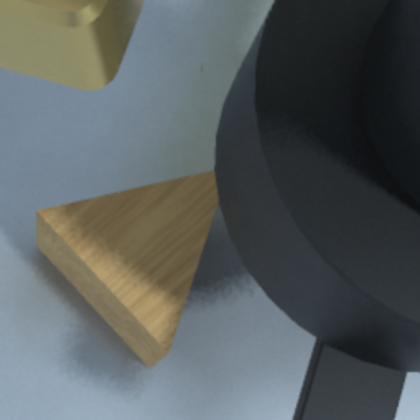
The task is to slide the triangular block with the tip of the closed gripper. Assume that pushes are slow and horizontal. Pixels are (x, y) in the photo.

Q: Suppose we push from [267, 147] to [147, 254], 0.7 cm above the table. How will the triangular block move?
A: It slides along with almost no turn.
